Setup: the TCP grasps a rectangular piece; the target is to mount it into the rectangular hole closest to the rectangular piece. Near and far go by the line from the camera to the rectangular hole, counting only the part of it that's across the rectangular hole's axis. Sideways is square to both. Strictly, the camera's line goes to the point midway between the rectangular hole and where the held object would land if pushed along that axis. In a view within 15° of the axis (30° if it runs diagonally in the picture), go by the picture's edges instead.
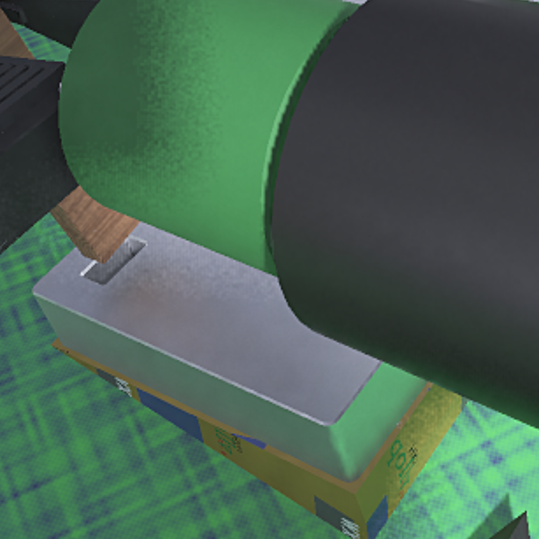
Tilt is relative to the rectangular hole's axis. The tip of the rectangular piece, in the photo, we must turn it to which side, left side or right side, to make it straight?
left
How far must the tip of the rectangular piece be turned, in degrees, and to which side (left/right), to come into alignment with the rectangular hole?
7 degrees, left
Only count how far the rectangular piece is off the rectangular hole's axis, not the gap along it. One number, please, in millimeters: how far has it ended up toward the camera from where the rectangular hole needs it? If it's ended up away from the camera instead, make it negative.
+3.4 mm
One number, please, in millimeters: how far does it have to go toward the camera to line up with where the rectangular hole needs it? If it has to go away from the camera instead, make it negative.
-3.4 mm
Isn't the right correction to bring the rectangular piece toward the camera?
No
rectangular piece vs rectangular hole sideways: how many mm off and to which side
2.9 mm, right
